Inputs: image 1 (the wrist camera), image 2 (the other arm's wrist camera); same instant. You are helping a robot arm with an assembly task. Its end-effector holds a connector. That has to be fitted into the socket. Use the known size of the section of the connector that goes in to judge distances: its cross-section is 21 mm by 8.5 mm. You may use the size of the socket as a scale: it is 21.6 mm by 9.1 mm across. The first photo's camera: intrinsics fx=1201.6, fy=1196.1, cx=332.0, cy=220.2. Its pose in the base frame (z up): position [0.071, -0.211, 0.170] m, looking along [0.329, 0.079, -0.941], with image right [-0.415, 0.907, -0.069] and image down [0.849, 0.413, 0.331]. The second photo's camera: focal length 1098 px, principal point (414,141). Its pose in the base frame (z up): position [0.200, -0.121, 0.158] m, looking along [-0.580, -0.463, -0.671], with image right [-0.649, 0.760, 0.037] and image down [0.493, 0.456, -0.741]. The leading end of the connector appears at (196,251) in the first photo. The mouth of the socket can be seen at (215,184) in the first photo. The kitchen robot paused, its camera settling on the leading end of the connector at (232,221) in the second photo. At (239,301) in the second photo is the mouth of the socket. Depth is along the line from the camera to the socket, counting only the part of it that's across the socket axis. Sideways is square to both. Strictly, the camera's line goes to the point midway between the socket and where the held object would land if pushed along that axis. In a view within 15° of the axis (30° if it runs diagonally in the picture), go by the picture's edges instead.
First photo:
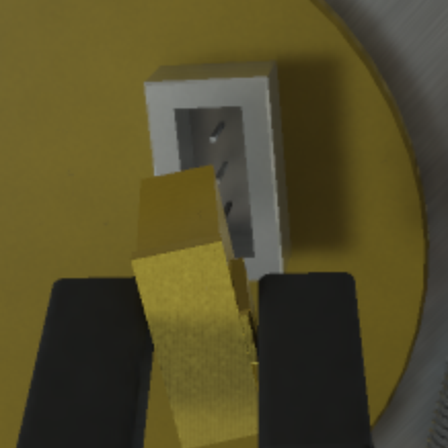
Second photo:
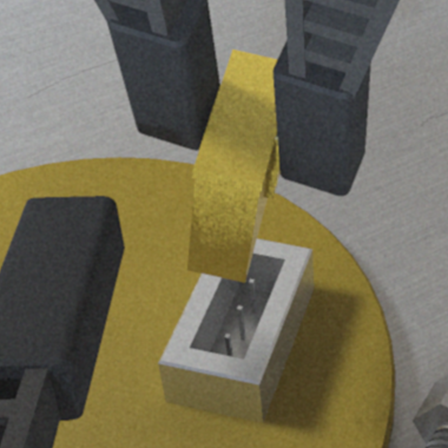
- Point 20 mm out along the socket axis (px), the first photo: (188,234)
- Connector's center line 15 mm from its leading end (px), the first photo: (199,307)
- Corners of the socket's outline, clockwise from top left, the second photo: (234,249), (285,259), (244,359), (189,347)
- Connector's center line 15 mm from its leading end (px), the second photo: (240,157)
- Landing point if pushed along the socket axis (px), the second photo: (241,310)
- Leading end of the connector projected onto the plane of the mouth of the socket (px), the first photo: (223,195)
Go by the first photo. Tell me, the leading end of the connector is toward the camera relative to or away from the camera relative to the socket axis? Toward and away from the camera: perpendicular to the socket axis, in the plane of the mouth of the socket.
Away
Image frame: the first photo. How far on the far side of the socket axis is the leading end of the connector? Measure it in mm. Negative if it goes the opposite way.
1
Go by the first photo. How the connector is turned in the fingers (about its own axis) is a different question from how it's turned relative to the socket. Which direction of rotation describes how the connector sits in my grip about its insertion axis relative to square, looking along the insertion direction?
Counterclockwise
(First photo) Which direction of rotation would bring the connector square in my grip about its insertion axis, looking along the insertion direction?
Clockwise
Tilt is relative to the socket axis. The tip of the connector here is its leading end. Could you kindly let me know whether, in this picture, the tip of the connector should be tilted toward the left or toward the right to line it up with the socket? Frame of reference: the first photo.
The tip should be tilted toward the right.
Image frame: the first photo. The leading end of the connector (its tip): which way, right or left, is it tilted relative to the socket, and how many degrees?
Left, 11°
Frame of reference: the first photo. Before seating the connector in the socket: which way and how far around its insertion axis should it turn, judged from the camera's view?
clockwise 7°
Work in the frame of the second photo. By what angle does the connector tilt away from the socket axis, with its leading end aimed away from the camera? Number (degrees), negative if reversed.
8
